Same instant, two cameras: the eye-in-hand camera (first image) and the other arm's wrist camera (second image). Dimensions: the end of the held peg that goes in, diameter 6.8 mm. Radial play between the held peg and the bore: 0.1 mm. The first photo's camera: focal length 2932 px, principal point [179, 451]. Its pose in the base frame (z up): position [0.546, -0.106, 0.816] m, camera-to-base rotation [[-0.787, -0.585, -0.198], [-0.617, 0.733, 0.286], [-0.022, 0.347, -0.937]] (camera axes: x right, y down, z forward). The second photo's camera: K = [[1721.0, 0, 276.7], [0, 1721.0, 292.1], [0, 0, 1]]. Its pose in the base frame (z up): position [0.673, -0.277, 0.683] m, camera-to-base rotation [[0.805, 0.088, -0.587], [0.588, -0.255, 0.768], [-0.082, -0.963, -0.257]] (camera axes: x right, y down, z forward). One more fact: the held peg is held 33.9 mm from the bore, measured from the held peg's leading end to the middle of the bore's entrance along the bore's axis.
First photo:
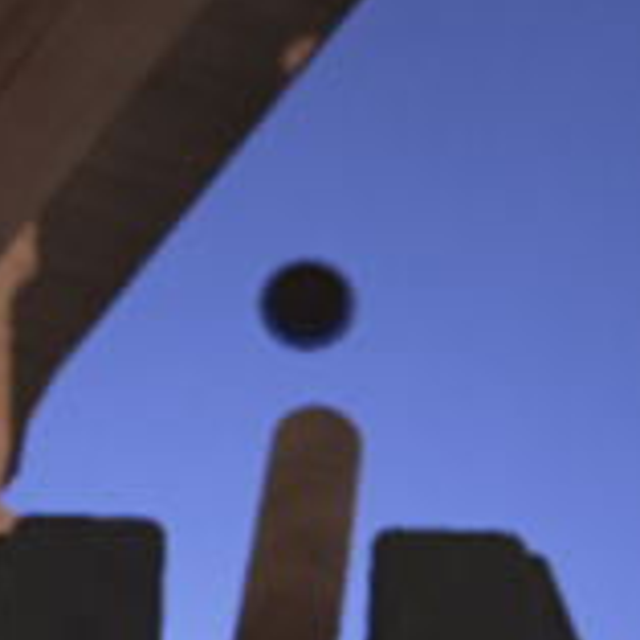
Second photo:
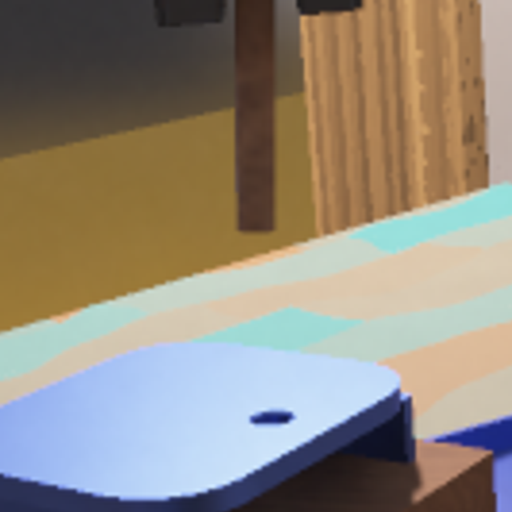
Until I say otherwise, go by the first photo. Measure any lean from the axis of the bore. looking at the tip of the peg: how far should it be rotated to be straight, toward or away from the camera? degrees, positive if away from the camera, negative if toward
+3°
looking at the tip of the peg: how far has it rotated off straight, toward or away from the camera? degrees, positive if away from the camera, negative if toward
-3°
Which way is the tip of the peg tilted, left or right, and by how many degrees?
Right, 5 degrees
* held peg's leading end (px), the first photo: [316, 447]
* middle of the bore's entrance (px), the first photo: [307, 304]
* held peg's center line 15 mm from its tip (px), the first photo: [302, 539]
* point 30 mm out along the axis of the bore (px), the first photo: [315, 429]
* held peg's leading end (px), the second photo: [255, 229]
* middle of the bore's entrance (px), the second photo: [272, 418]
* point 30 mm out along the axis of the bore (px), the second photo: [257, 251]
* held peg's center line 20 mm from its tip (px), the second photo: [255, 111]
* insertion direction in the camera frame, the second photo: [0.08, 0.96, 0.26]
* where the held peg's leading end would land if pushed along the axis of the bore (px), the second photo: [272, 418]
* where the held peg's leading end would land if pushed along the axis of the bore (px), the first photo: [307, 304]
